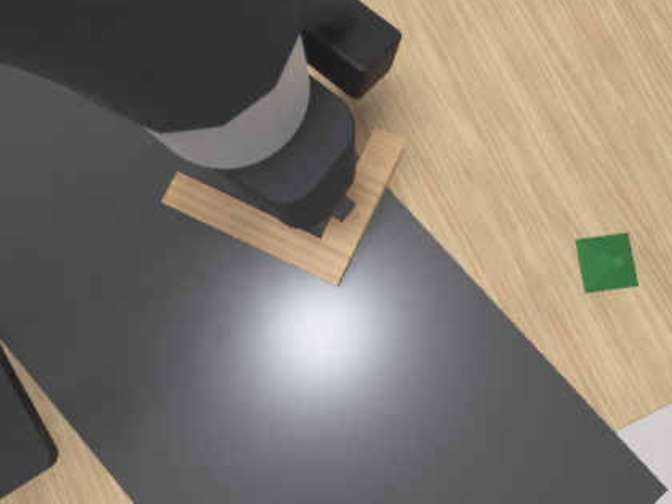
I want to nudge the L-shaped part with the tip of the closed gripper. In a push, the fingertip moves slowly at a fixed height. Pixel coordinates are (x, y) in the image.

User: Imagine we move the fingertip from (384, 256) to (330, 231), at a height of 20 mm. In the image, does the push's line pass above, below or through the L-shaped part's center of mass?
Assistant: Through it

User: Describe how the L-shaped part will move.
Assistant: It slides along with almost no turn.
